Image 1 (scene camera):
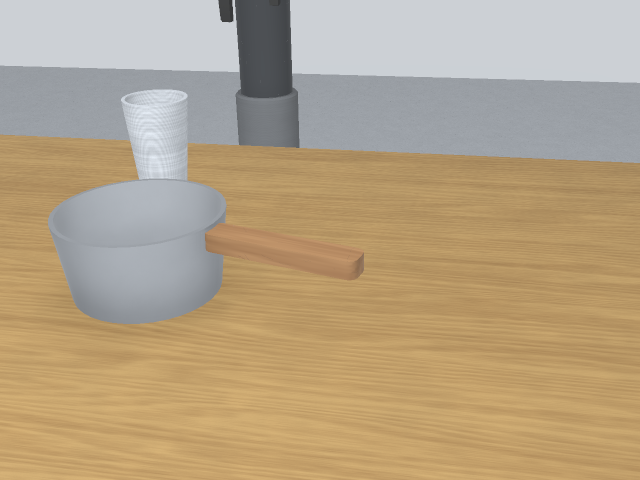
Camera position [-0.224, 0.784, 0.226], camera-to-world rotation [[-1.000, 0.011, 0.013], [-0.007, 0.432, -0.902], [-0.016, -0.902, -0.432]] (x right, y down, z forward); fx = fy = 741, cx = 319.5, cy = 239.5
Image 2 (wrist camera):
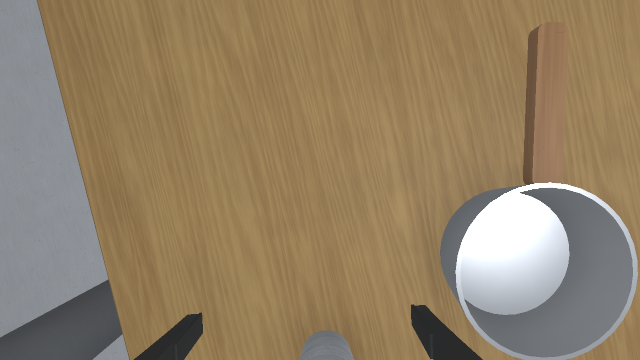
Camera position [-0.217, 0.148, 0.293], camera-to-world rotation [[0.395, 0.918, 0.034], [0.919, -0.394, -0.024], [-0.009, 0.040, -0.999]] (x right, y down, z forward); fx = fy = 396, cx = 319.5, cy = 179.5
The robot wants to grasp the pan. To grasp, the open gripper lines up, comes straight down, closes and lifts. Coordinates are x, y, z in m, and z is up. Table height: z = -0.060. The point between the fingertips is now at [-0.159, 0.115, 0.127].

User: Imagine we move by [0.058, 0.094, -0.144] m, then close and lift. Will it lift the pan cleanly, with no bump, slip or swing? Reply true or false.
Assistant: true

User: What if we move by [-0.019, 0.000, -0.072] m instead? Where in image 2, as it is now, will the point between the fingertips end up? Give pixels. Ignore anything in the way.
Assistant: [299, 243]

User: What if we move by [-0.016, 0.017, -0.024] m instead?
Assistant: [326, 255]

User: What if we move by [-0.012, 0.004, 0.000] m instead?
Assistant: [305, 289]

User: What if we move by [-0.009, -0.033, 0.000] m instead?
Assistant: [227, 328]
